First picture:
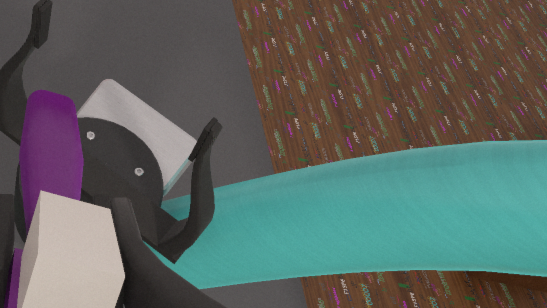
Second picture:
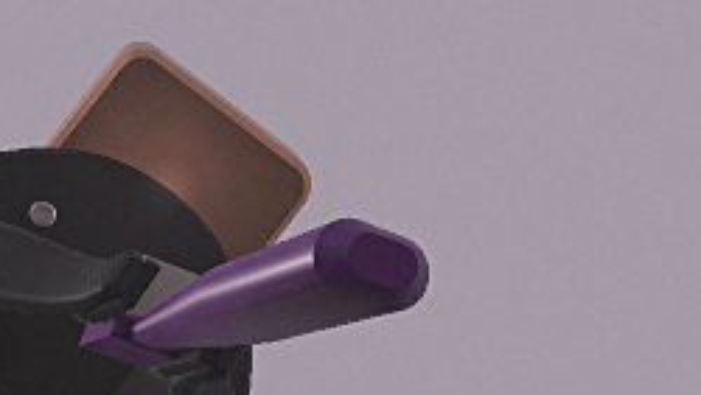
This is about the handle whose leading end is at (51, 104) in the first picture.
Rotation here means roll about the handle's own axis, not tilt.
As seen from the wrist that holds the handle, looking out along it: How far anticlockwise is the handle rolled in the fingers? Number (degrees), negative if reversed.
-16
